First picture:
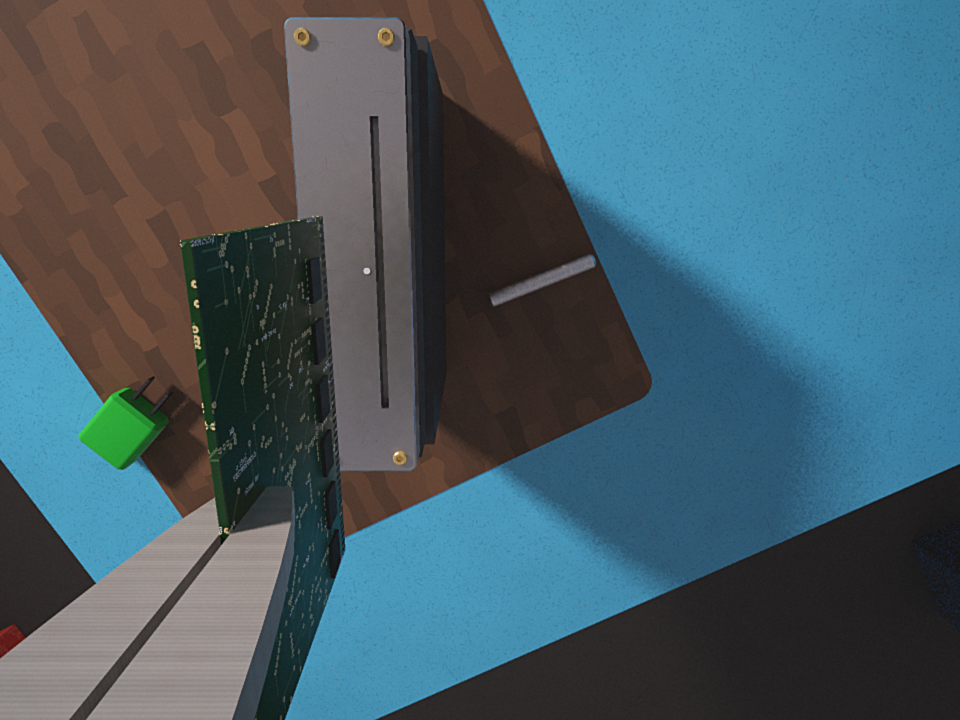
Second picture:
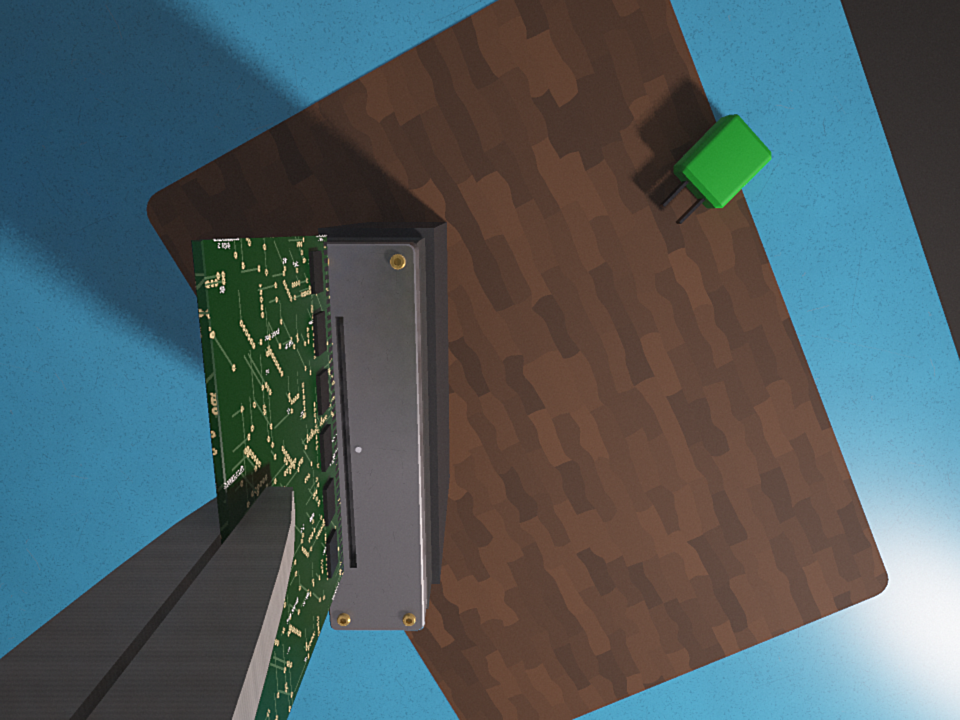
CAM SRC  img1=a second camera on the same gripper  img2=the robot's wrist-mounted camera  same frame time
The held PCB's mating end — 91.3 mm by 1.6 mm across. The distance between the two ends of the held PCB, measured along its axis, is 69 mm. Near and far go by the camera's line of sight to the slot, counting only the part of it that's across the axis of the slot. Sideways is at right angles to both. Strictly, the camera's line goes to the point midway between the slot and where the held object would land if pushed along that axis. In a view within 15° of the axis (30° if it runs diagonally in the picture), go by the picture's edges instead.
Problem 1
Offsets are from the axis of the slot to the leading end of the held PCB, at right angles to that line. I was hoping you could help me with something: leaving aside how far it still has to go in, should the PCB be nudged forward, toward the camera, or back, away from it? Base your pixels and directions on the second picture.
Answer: back

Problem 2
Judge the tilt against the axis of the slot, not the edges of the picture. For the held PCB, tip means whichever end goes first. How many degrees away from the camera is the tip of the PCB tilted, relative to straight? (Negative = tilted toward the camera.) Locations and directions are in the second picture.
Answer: 1.6°

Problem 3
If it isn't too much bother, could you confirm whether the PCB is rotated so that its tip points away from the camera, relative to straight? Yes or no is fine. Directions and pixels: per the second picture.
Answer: Yes

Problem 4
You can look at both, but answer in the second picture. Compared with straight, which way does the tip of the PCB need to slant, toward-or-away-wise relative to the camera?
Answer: Toward the camera
